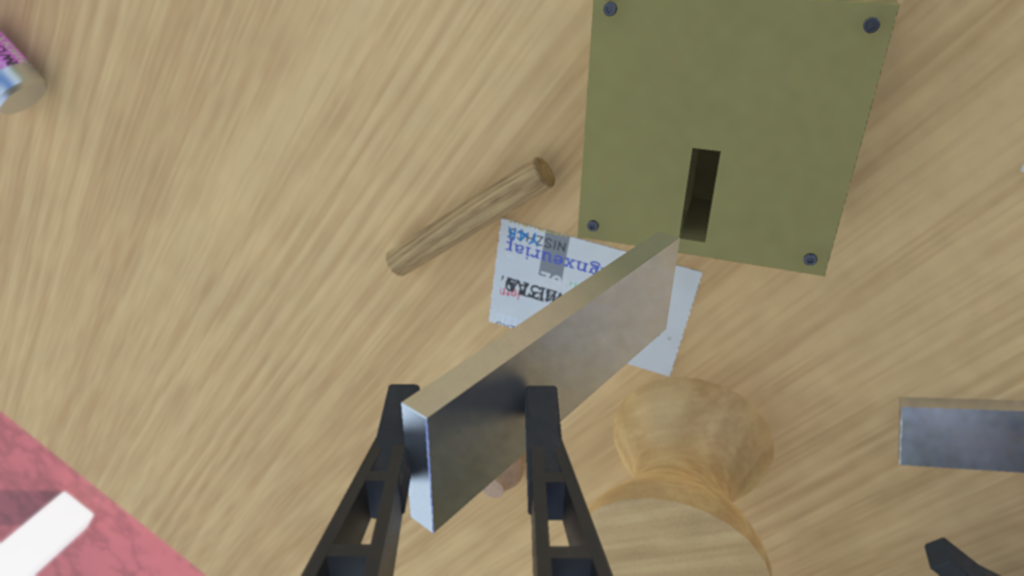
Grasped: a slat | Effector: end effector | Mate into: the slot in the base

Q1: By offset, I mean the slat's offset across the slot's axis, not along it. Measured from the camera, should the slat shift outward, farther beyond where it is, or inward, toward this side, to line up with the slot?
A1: Inward
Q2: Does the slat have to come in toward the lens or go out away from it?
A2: in
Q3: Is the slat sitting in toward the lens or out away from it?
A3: out
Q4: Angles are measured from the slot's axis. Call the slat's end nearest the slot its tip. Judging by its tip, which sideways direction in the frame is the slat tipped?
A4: Right
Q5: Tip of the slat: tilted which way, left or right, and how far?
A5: 20° to the right
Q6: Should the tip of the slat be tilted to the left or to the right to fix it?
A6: The tip should be tilted to the left.
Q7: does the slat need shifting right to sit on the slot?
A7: yes
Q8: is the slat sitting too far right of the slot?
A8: no
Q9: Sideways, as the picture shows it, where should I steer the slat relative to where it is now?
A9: Further right
